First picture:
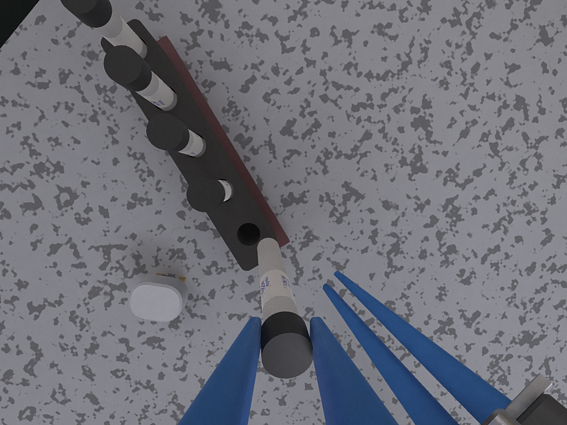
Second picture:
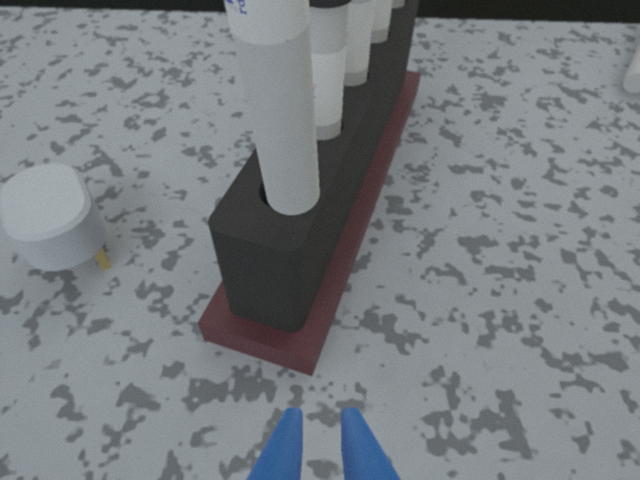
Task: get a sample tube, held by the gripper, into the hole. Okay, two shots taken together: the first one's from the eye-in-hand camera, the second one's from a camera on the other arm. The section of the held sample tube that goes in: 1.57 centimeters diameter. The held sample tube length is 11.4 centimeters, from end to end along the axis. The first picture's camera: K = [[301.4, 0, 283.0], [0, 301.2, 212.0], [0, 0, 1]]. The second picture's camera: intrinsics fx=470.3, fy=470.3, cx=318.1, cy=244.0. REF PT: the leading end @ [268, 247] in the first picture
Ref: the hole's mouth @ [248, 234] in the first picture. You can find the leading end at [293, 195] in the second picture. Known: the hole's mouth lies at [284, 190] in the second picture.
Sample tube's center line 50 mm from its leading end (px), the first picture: [273, 277]
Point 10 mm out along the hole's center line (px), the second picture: [283, 168]
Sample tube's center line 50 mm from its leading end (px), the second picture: [273, 48]
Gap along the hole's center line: 13.9 mm
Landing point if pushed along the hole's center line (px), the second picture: [294, 226]
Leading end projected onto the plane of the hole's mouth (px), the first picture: [268, 243]

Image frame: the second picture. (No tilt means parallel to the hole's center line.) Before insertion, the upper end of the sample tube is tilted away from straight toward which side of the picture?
Left

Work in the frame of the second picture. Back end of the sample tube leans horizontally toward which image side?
Left

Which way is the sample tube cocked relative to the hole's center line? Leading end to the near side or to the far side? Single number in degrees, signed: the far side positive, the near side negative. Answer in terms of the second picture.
7

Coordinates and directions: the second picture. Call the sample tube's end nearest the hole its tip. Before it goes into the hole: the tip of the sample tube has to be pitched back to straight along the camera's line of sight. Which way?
Toward the lens

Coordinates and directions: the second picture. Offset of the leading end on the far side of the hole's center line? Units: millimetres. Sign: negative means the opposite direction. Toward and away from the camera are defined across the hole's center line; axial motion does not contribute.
-16.2

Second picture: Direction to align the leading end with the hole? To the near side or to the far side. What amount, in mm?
Far side, 16.2 mm

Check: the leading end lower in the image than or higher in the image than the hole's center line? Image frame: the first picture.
Lower
